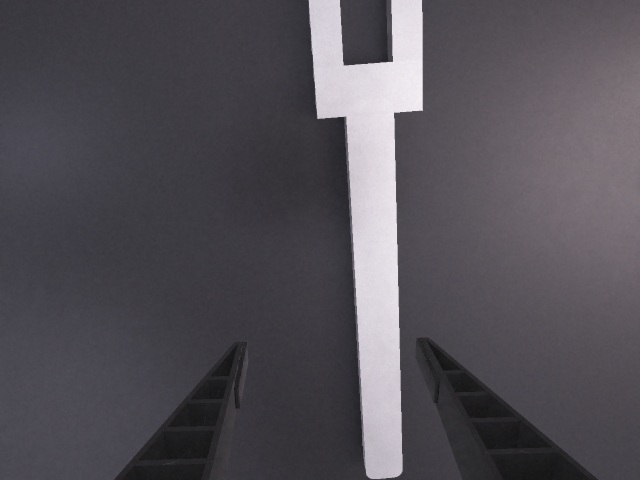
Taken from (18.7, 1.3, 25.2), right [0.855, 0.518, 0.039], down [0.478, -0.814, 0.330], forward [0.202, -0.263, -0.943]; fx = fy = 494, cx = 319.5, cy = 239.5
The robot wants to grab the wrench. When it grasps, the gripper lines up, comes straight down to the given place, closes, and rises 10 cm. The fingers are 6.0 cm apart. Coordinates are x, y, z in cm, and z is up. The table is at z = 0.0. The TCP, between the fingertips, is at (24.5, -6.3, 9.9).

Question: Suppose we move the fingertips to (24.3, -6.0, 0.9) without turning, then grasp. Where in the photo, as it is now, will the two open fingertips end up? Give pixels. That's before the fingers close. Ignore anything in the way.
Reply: (263, 251) and (377, 249)

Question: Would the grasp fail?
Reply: Yes

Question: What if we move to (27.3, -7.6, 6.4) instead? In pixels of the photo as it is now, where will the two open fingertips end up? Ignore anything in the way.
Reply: (297, 357) and (433, 354)

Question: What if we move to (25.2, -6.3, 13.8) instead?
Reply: (255, 437) and (465, 430)
